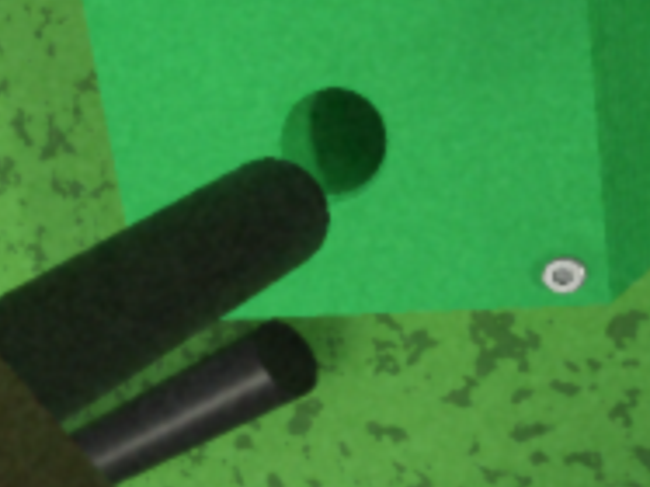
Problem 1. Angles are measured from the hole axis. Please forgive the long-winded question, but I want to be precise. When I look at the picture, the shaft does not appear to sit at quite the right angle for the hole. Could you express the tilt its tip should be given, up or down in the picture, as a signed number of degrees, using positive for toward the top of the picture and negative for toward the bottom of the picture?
-2°
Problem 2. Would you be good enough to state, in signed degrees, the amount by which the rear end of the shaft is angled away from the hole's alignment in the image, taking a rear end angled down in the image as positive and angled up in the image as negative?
+2°
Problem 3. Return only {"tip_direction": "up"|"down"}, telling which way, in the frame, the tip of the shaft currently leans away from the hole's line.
{"tip_direction": "up"}
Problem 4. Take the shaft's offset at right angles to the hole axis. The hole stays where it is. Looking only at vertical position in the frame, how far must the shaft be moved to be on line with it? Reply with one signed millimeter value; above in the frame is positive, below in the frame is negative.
+6 mm
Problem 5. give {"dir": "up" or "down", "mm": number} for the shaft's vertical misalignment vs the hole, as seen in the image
{"dir": "down", "mm": 6}
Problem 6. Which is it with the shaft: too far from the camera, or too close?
Too close to the camera, 8 mm.
